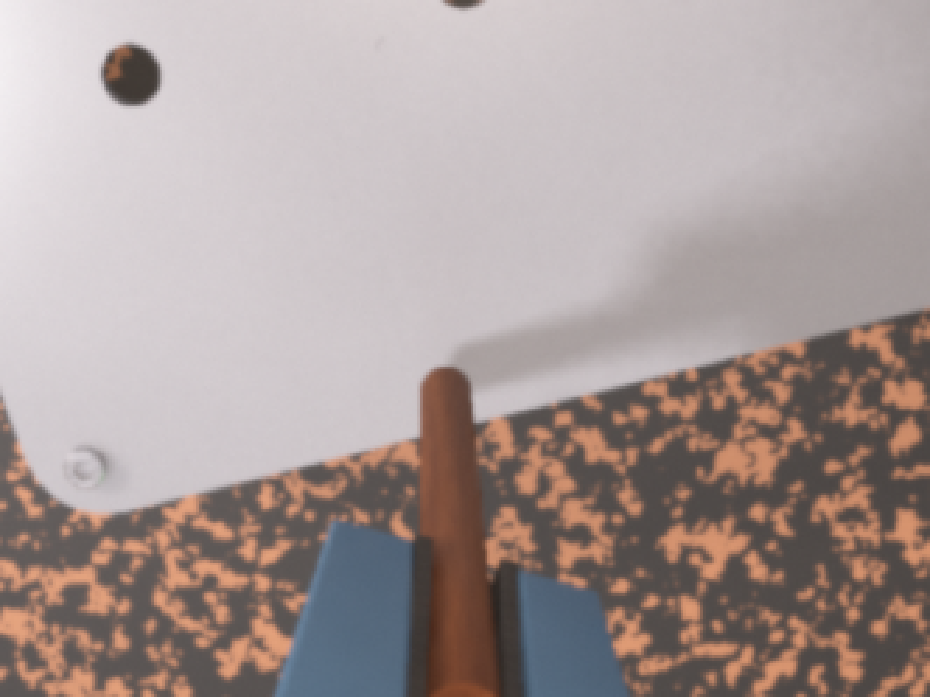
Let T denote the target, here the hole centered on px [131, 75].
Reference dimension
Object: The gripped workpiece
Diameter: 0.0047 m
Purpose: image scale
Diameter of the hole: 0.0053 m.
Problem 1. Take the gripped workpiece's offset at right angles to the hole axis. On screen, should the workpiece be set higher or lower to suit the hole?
higher
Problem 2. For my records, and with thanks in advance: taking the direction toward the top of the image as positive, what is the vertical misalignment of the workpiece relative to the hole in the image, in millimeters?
-26.2 mm
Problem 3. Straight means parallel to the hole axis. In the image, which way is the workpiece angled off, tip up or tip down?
Tip down
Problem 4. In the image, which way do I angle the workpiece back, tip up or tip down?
Tip up
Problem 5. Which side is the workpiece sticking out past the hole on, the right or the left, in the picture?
right
